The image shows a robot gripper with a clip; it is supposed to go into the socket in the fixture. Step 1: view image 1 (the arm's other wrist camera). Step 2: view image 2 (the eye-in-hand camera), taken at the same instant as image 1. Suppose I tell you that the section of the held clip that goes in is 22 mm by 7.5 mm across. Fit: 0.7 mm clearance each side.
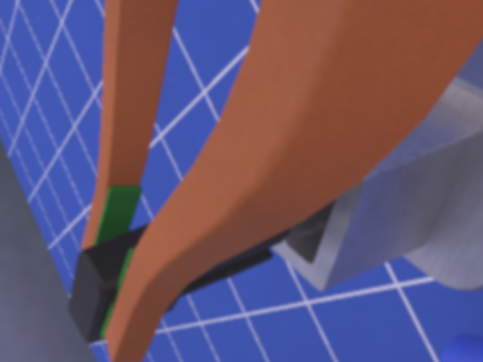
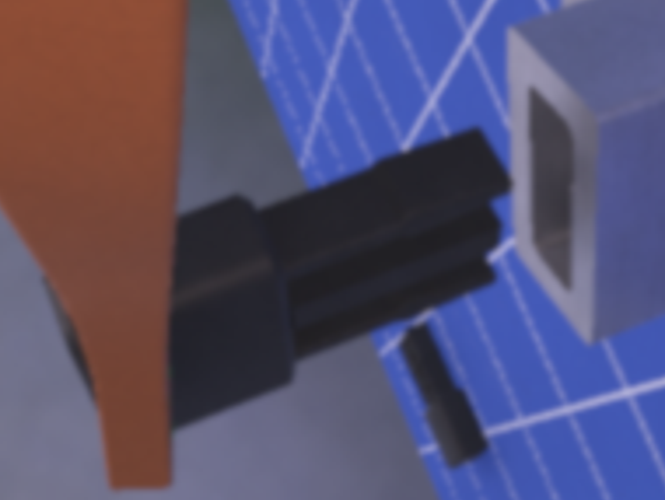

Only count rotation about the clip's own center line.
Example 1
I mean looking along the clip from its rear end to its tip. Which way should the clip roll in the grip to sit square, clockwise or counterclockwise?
counterclockwise
